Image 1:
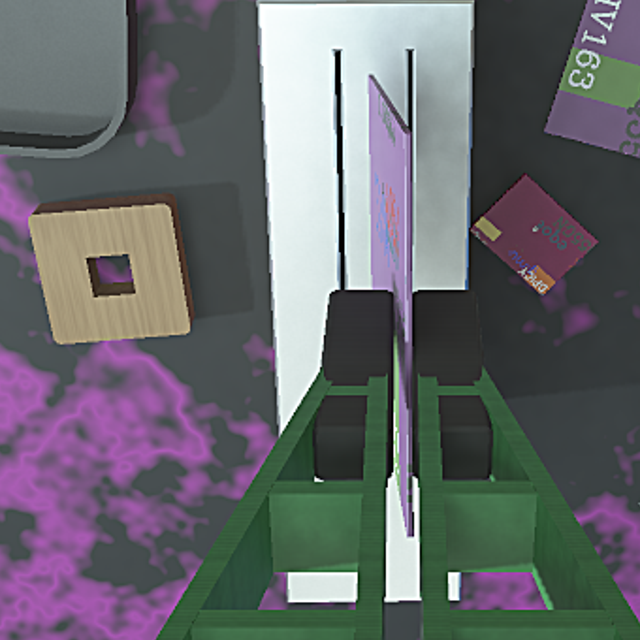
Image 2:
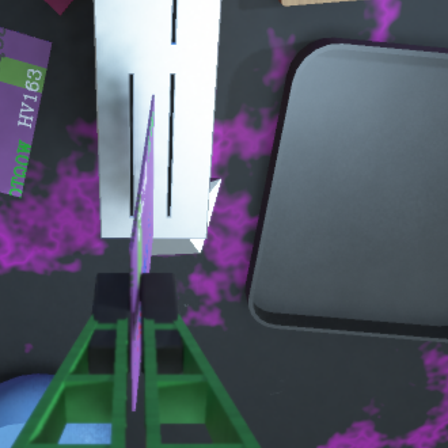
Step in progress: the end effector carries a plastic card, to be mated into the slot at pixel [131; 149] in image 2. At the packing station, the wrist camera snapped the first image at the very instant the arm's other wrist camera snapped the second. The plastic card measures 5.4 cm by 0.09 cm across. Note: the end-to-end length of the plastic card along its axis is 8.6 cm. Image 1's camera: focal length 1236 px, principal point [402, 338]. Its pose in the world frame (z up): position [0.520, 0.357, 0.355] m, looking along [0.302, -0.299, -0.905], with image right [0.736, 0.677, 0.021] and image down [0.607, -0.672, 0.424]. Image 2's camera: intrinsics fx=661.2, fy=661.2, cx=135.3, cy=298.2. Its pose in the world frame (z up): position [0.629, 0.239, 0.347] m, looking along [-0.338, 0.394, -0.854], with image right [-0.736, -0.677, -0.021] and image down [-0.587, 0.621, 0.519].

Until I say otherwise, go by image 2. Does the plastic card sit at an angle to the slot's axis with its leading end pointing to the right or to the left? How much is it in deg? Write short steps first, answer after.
Leading end at [152, 169]
50 mm back along its center line: [142, 253]
If it were straight, that would be at [152, 232]
The difference has a component of 9.1 px to the left
At about 3.51 px/mm, that's 9.1 / 3.51 = 2.6 mm
Its back end leans asin(2.6 / 50) = 3° that way, so its leading end points to the right
So: 3° right

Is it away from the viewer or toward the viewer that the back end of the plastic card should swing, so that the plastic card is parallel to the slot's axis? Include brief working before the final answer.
Leading end at [152, 169]
50 mm back along its center line: [142, 253]
If it were straight, that would be at [152, 232]
The difference has a component of 23.0 px away from the viewer
At about 3.15 px/mm, that's 23.0 / 3.15 = 7.3 mm
Its back end leans asin(7.3 / 50) = 8° that way, so its leading end points toward the viewer
So: toward

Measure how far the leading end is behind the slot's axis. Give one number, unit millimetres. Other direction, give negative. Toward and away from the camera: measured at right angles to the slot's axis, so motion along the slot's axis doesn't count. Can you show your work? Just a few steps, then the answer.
Image 2: leading end at [152, 169], slot at [131, 149]
Image 1: leading end at [372, 215], slot at [410, 181]
Let g be the gap along the axis, d the offset away from image 2's camera, and s the offset to the right in image 2
s ≈ 7.8 mm
In image 2 it looks 6.1 mm out along the axis: 0.32 g + 0.95 d - 0.05 s = 6.1
In image 1 it looks 5.9 mm out along the axis: 0.31 g - 0.94 d - 0.11 s = 5.9
Solving: g = 21.0 mm, d = -0.3 mm
So: -0.3

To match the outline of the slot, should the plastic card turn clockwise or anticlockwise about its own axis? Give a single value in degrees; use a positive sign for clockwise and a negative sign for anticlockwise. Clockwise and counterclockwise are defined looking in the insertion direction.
0
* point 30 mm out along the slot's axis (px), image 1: [414, 230]
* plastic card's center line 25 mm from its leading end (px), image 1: [380, 243]
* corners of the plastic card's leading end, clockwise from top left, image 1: [368, 81], [373, 81], [376, 341], [372, 341]
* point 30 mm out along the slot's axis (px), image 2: [129, 178]
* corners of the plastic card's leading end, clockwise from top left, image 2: [151, 98], [154, 98], [153, 231], [150, 231]
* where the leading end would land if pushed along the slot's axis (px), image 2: [152, 149]
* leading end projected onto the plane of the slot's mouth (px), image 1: [372, 181]

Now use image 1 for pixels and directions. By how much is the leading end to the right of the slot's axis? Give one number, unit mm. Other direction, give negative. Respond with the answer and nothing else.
-7.8

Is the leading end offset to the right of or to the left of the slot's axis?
left

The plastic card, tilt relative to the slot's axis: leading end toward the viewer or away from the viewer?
away

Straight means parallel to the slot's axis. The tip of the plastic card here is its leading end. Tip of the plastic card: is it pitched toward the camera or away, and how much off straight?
Away, 8°
